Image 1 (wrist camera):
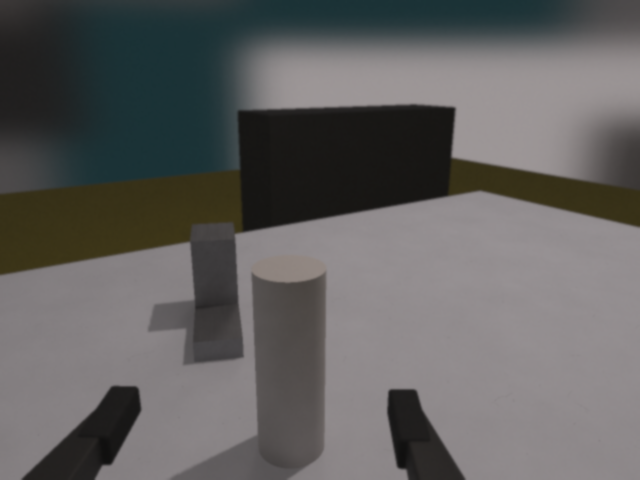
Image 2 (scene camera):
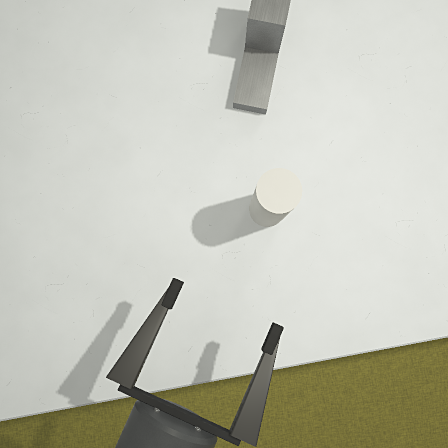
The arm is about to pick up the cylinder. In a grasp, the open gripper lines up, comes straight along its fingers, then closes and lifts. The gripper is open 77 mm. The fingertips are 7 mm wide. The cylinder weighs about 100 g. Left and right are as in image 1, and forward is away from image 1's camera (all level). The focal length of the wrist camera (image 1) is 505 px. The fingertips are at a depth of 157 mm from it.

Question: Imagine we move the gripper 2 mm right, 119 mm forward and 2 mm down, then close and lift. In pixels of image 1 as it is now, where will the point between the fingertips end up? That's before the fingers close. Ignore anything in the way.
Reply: (291, 267)

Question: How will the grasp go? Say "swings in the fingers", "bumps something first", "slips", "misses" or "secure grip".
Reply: secure grip
